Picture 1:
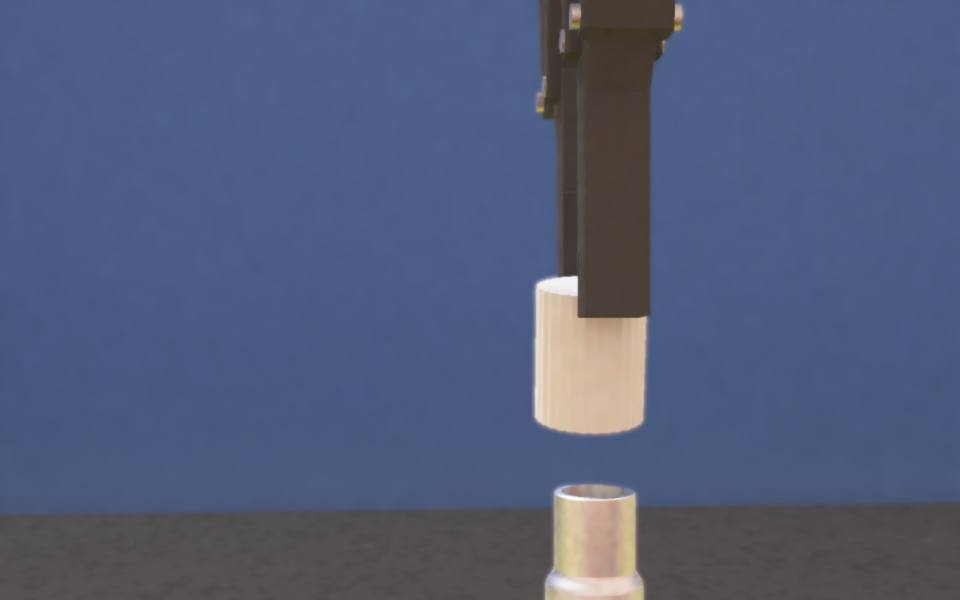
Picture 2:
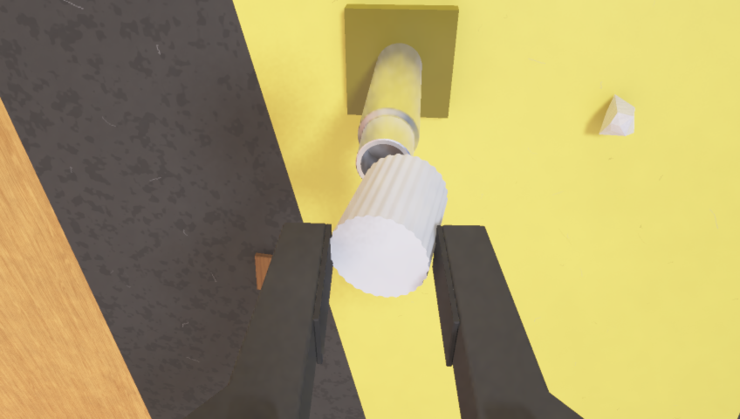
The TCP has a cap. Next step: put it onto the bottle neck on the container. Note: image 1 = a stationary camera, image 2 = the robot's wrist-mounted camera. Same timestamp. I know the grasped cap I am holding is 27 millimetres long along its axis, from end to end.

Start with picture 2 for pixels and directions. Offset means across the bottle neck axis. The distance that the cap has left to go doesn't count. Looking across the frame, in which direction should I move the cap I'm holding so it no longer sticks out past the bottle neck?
To the left.
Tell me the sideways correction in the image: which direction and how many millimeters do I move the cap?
Left, 6.3 mm
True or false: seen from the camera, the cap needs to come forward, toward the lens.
False
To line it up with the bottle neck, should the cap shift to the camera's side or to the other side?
the other side
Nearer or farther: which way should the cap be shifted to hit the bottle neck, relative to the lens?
Farther
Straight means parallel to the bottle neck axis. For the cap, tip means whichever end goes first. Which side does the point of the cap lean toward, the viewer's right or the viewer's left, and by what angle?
The viewer's right, 9.9°
